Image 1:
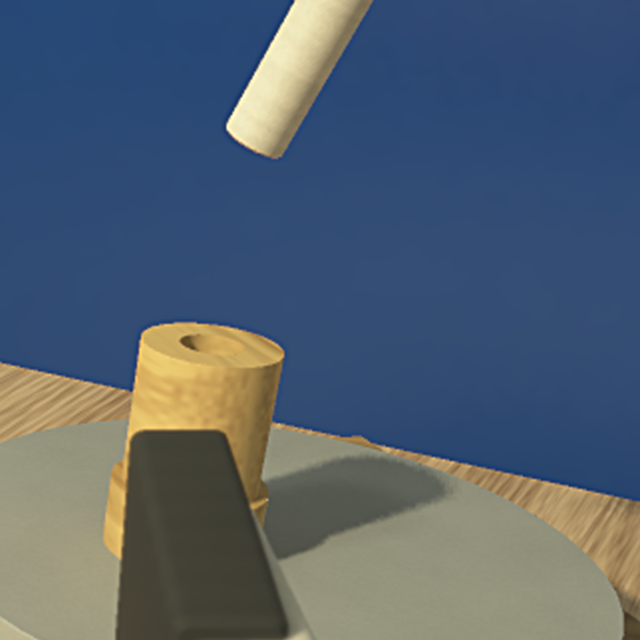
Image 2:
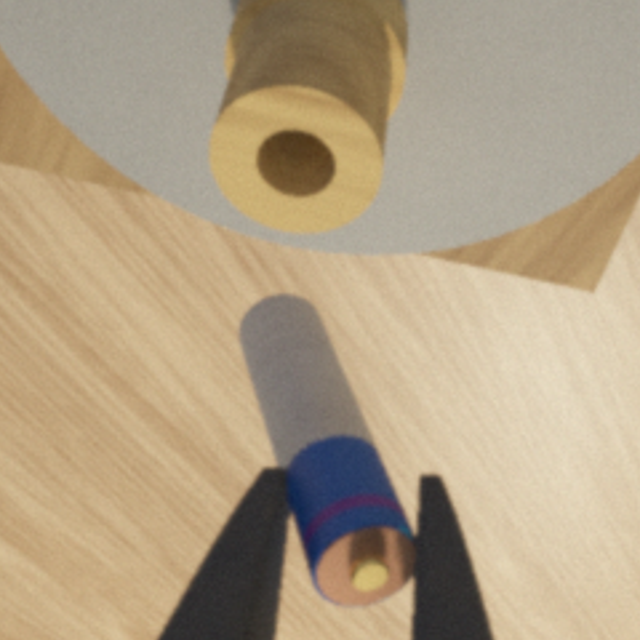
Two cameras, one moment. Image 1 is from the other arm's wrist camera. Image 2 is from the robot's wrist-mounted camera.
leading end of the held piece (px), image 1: (253, 142)
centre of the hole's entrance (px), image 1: (212, 344)
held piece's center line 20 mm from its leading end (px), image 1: (318, 27)
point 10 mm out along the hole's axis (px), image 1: (221, 289)
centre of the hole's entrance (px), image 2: (296, 164)
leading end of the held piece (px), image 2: (280, 329)
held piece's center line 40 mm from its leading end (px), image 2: (357, 539)
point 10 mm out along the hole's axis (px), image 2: (287, 204)
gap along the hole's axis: 35.3 mm
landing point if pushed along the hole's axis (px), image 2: (310, 166)
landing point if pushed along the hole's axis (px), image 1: (218, 348)
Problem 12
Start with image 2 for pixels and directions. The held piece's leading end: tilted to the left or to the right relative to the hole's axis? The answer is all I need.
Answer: left
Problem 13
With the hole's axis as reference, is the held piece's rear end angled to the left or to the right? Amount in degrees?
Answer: right, 15.5°
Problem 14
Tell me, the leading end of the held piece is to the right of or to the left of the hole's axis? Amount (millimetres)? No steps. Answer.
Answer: right, 2.1 mm
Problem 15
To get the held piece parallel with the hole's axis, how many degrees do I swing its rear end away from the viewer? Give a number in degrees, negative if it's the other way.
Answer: 15.4
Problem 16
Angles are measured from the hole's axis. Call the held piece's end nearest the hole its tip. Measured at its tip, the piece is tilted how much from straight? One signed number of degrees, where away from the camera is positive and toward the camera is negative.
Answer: +15.4°
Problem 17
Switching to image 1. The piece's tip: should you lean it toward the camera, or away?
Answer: toward
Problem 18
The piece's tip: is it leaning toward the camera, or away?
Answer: away
